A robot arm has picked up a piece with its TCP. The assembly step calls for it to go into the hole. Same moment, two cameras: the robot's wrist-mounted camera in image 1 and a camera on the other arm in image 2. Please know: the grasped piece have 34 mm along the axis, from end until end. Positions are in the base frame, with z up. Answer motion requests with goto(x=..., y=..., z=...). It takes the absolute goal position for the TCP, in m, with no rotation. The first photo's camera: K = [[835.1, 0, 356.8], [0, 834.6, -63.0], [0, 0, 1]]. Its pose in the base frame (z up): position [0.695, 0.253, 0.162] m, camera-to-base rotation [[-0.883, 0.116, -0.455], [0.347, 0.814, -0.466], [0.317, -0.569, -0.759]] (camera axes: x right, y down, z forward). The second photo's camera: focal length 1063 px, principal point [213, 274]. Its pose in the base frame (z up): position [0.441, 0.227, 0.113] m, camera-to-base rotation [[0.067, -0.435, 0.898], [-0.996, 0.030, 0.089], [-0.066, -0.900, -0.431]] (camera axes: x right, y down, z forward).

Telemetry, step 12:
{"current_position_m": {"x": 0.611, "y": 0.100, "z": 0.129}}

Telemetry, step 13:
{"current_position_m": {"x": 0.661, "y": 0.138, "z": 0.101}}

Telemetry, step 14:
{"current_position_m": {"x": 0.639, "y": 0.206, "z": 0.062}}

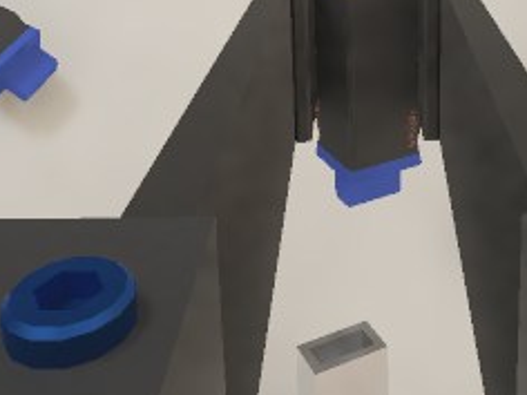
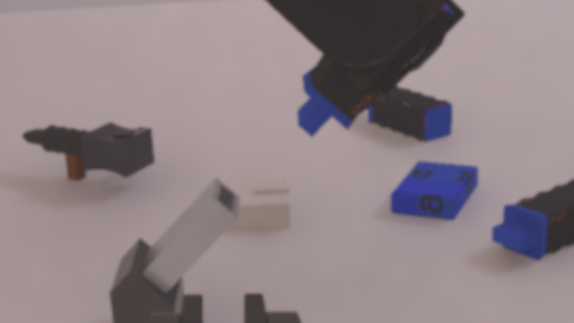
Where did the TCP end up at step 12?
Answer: {"x": 0.611, "y": 0.100, "z": 0.129}

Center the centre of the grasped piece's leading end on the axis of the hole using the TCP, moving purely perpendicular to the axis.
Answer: goto(x=0.644, y=0.206, z=0.062)

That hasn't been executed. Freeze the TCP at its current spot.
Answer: goto(x=0.639, y=0.206, z=0.062)
